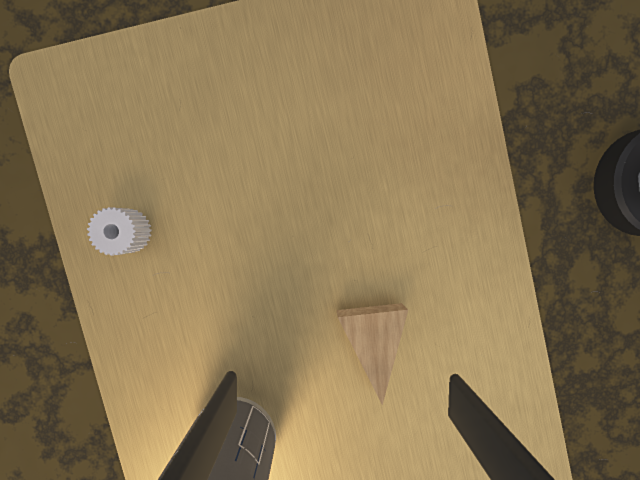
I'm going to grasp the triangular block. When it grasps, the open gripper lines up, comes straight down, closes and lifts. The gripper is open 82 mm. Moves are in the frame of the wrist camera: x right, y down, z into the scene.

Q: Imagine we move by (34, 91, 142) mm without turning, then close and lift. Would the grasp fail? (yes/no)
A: yes
